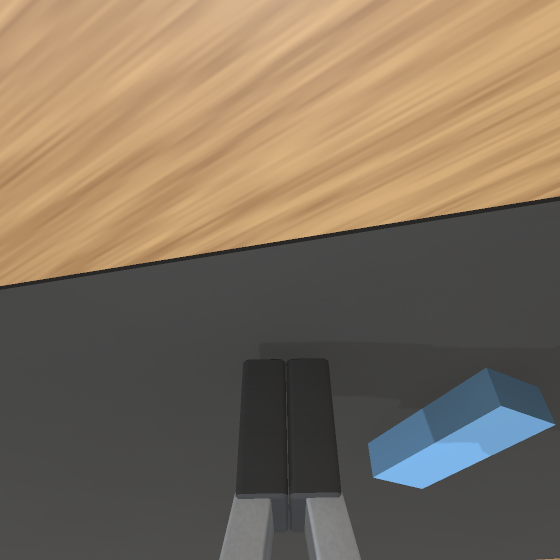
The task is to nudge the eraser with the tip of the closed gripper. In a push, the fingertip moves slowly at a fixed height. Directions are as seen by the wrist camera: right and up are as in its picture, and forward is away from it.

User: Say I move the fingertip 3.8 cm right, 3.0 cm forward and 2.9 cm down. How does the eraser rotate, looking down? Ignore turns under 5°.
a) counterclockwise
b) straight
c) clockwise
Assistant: a

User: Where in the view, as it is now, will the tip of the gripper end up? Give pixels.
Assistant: [402, 453]

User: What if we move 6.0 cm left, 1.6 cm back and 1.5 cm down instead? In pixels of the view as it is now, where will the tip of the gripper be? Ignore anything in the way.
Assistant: [15, 468]

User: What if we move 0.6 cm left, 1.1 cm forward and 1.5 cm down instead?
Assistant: [264, 429]
